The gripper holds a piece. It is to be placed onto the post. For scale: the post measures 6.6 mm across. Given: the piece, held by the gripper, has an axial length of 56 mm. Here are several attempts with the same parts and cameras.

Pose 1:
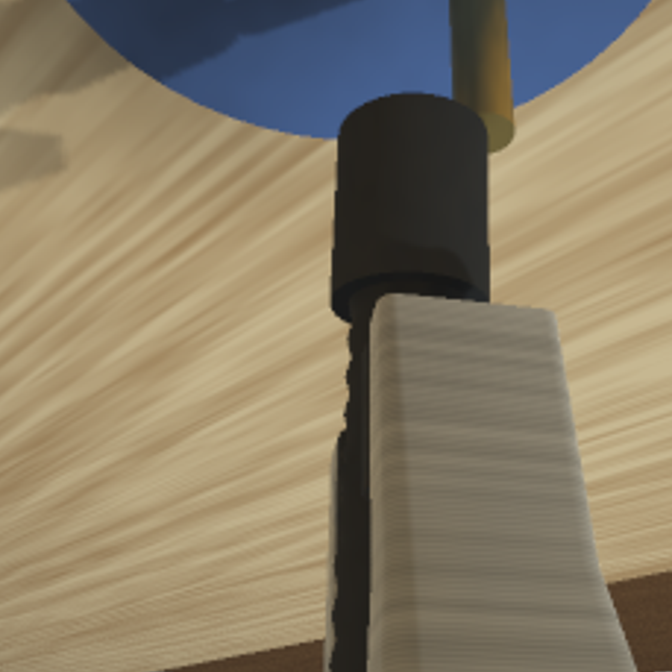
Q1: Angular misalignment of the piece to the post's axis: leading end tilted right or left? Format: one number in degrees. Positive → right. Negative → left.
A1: 1.8
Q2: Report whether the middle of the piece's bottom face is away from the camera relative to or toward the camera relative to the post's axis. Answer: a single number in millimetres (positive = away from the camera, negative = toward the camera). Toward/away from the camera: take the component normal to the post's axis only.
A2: -2
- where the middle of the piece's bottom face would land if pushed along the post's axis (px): (412, 129)
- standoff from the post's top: 1 mm

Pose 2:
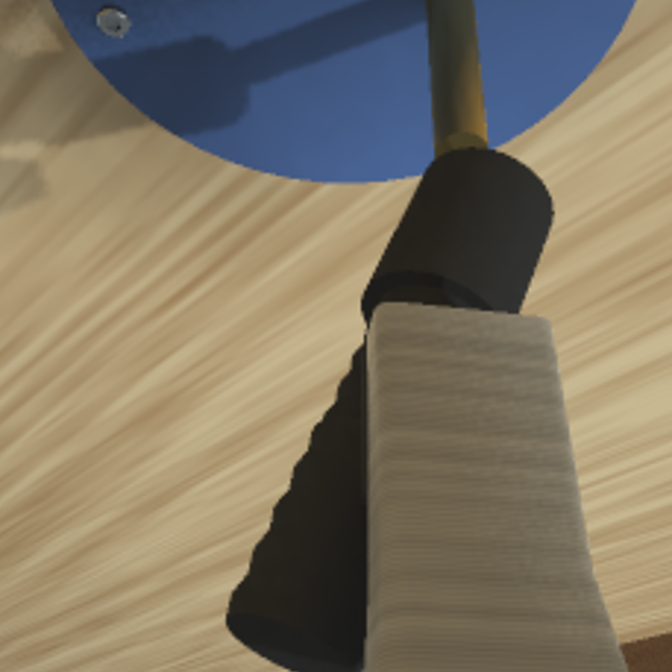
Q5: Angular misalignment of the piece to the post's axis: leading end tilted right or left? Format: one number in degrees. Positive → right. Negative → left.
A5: 20.2
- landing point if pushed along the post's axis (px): (481, 152)
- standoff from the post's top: 8 mm

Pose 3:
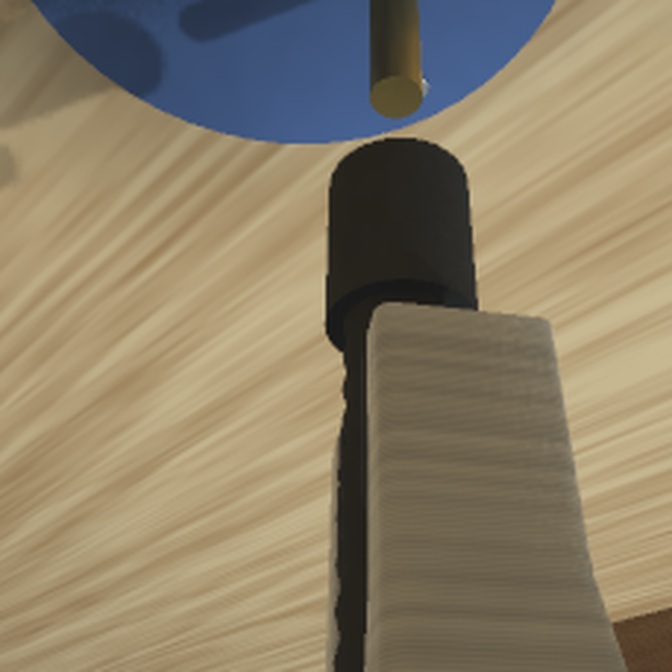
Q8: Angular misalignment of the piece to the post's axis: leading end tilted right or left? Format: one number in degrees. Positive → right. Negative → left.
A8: 0.0
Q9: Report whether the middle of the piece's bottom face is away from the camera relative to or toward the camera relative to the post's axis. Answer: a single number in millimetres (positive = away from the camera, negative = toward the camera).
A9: 0
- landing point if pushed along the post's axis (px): (396, 98)
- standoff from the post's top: 15 mm

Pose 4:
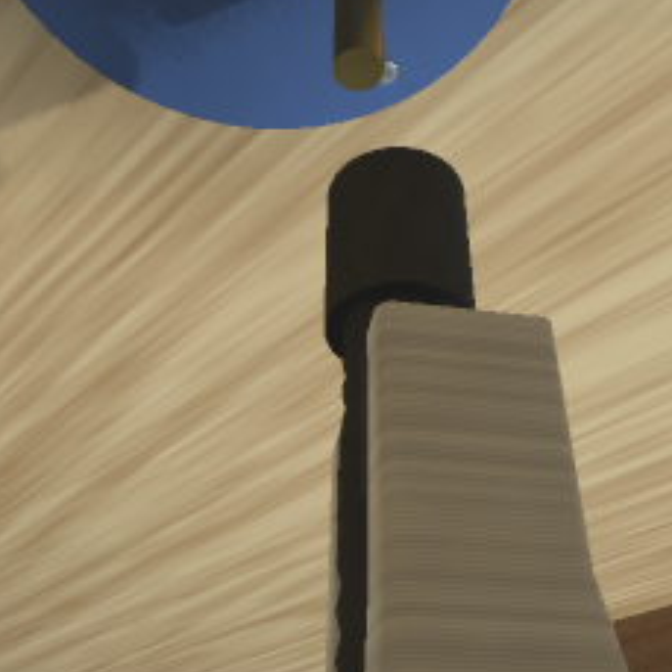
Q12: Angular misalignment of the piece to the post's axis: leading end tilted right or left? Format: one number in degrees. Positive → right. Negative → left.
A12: -0.2
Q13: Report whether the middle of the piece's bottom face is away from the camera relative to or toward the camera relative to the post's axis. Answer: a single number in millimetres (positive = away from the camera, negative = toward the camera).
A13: 2
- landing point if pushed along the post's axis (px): (392, 80)
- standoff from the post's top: 21 mm

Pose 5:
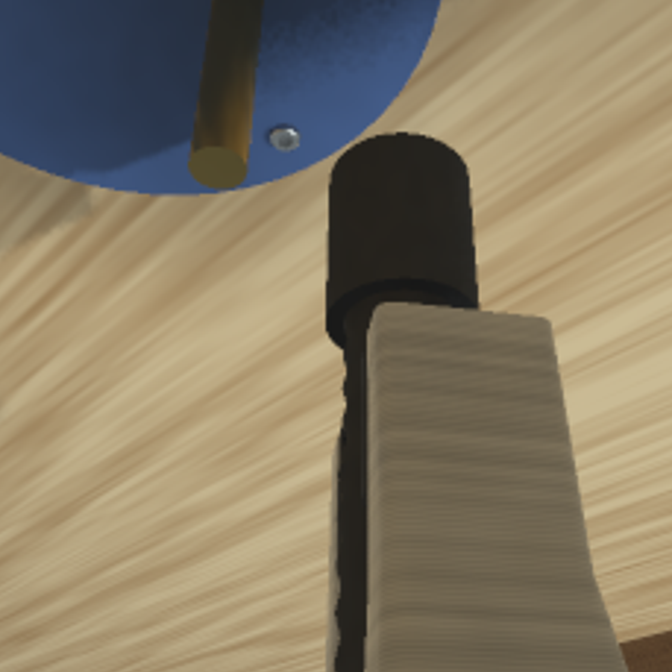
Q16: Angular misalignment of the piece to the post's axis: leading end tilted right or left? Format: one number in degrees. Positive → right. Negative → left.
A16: -0.1
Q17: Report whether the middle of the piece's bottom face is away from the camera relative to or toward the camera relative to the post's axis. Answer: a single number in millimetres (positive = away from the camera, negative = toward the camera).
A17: 0
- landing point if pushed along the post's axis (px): (399, 180)
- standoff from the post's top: 0 mm
